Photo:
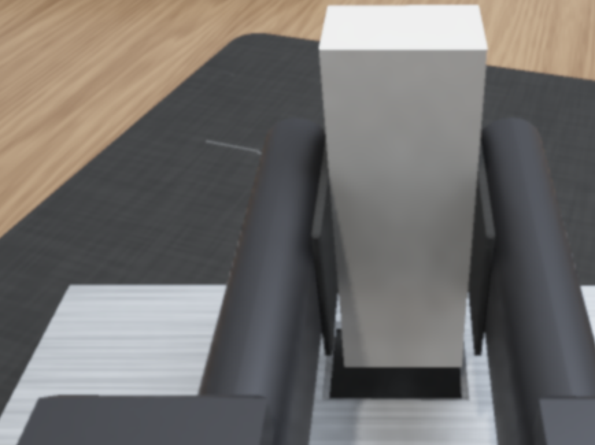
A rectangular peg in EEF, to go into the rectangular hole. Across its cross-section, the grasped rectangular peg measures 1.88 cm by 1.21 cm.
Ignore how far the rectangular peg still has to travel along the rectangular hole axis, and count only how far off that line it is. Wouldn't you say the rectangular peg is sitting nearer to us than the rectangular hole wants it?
No

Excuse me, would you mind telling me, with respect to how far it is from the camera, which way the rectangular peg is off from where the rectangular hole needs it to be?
Too far from the camera

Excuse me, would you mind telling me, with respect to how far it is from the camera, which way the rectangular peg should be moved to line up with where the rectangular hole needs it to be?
Nearer the camera

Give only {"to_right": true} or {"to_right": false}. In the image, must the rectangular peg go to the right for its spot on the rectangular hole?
{"to_right": false}

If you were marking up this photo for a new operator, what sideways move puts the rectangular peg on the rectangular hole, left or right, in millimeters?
Left, 1.2 mm
